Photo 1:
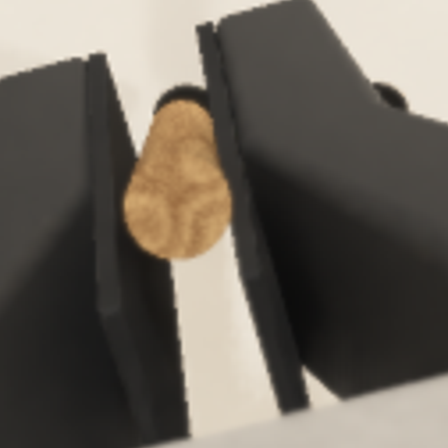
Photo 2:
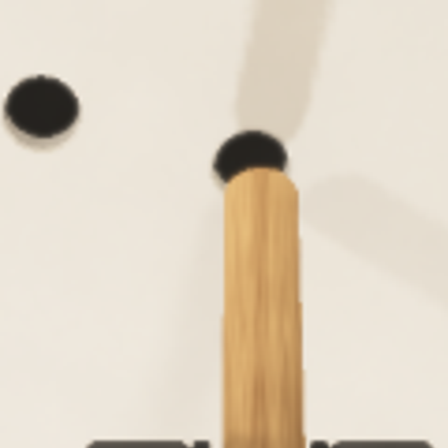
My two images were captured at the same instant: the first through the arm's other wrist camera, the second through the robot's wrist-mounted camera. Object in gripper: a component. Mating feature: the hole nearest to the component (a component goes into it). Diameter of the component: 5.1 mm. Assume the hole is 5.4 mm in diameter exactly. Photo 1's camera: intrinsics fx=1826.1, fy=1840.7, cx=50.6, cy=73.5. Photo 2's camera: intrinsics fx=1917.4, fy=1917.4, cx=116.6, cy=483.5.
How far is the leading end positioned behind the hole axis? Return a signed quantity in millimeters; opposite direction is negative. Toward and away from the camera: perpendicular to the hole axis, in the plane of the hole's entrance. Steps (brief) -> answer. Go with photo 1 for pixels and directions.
Photo 1: leading end at (181, 133), hole at (186, 117)
Photo 2: leading end at (261, 197), hole at (251, 167)
Let g be the gap along the axis, d the offset away from photo 1's camera, and s the offset to the right in photo 1
s ≈ -0.5 mm
In photo 1 it looks 1.2 mm out along the axis: 0.34 g + 0.94 d = 1.2
In photo 2 it looks 2.1 mm out along the axis: 0.4 g - 0.86 d - 0.32 s = 2.1
Solving: g = 4.3 mm, d = -0.3 mm
Answer: -0.3
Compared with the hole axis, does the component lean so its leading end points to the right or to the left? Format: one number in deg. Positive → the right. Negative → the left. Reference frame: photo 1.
0
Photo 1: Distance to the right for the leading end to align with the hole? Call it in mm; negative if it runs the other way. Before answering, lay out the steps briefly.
Leading end at (181, 133), hole at (186, 117)
Gap along the axis ≈ 4.3 mm
Pushed straight in, it lands at (180, 115)
Its miss has a component of 5.8 px to the left
Scale that way ≈ 12.38 px/mm
Offset = 5.8 / 12.38 = 0.5 mm
Answer: 0.5
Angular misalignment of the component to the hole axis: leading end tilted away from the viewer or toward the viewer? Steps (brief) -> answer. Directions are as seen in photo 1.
If it were straight, the component would be seen about 20° from end-on
It's seen about 4° from end-on
Its rear end leans 20 - 4 = 16° toward the viewer, so its leading end points away from the viewer
Answer: away
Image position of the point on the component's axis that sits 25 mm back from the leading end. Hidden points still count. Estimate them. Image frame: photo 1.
(180, 157)
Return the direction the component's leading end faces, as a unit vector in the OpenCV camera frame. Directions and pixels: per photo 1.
[0.07, -0.03, 1.00]
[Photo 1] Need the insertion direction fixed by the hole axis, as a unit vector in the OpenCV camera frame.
[0.04, -0.31, 0.95]
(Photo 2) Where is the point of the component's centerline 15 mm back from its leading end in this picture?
(262, 351)
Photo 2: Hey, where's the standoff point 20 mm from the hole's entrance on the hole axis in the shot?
(270, 296)
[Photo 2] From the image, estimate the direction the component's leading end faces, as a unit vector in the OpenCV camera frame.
[0.04, -0.75, 0.65]
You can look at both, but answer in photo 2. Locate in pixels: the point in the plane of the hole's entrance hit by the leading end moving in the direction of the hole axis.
(257, 172)
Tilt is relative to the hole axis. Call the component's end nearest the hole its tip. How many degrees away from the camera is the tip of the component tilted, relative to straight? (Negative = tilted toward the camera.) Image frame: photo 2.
-16°
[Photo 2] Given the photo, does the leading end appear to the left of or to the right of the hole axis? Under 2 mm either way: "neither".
neither
